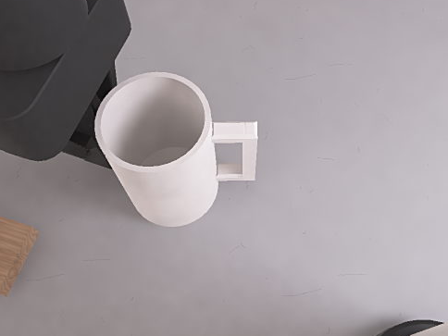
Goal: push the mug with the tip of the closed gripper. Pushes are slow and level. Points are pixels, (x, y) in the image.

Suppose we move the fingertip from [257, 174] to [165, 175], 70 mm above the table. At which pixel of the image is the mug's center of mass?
[175, 159]

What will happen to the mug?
It slides, and turns clockwise by about 30° (seen from above).
